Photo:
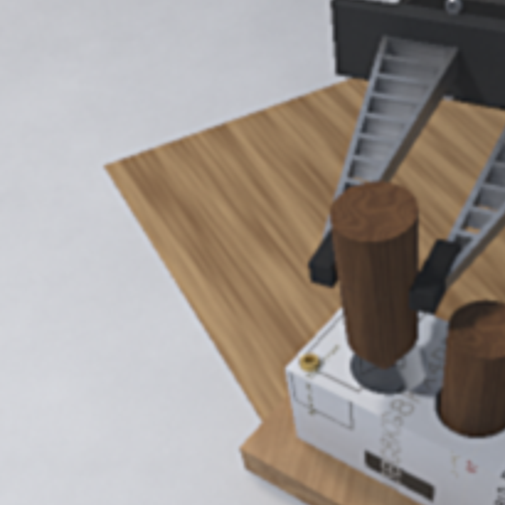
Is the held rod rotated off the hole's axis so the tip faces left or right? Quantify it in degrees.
2° right

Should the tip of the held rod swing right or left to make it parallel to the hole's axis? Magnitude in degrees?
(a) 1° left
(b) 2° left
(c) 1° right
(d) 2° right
b

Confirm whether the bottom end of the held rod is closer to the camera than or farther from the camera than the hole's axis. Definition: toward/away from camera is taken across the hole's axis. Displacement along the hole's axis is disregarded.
Closer

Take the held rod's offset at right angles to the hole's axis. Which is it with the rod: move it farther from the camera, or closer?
Move it farther from the camera, 5 mm.

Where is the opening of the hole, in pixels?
(389, 364)

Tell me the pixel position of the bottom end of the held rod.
(384, 362)

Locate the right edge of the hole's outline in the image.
(428, 363)

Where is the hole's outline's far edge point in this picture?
(388, 335)

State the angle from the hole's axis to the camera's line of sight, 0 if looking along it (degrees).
42

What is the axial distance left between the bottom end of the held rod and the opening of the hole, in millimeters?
7

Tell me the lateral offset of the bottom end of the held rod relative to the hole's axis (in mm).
5
